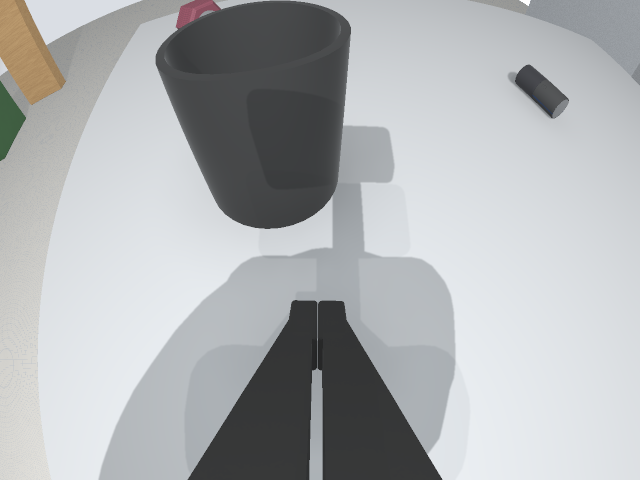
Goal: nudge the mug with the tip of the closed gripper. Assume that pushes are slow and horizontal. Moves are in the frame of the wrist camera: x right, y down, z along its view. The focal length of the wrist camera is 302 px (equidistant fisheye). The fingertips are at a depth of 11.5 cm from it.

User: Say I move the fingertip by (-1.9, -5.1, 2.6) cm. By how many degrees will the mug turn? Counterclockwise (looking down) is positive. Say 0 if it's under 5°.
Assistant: 0

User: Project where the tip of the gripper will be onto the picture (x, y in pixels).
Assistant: (278, 195)

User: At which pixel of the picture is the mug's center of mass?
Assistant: (258, 117)

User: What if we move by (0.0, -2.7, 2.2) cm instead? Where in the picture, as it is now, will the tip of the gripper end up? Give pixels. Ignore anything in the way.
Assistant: (318, 246)

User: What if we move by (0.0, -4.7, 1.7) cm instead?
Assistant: (318, 200)
